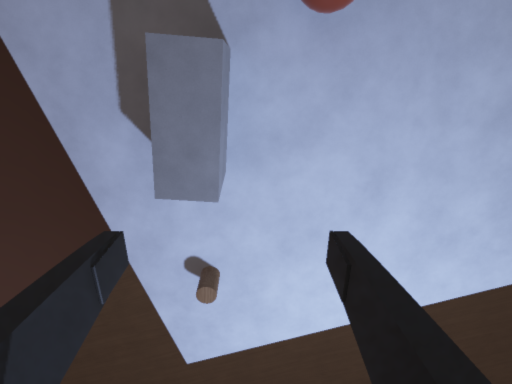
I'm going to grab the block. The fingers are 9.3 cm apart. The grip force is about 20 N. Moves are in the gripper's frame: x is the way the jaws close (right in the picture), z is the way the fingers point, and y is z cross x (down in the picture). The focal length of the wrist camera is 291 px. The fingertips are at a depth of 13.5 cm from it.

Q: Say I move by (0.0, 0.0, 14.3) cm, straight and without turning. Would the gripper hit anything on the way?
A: Yes

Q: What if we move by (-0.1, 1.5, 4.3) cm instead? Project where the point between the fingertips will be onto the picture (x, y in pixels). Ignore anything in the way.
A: (231, 229)

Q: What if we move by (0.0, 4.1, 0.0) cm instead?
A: (229, 315)

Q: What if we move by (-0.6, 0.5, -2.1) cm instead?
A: (209, 286)

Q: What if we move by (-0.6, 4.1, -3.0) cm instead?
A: (211, 369)

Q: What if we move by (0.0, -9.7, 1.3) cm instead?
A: (223, 11)

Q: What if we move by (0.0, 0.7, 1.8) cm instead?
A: (230, 240)

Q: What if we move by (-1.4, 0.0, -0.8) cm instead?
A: (193, 257)
